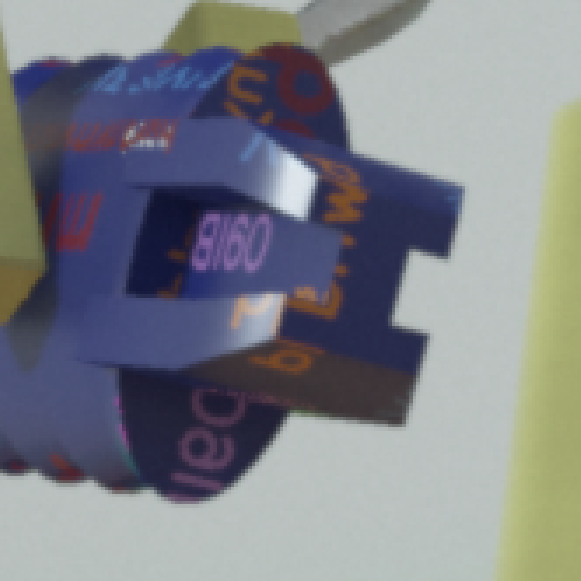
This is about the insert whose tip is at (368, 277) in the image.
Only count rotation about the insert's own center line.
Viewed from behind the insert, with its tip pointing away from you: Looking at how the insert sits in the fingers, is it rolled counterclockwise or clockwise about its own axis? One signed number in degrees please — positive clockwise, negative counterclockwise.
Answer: -10
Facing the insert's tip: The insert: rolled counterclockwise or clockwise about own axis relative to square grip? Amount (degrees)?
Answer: 10° clockwise
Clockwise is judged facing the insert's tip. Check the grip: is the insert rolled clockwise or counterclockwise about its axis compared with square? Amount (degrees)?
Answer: 10° clockwise
